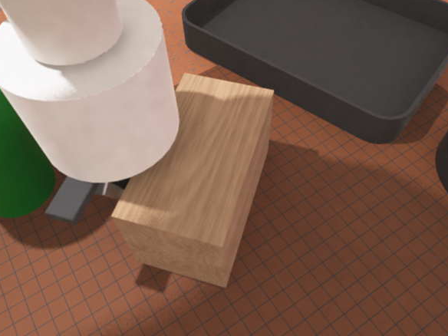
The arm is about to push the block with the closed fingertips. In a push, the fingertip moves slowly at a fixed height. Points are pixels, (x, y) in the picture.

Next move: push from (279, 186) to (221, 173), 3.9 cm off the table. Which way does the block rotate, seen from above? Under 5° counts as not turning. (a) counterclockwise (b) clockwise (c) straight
c
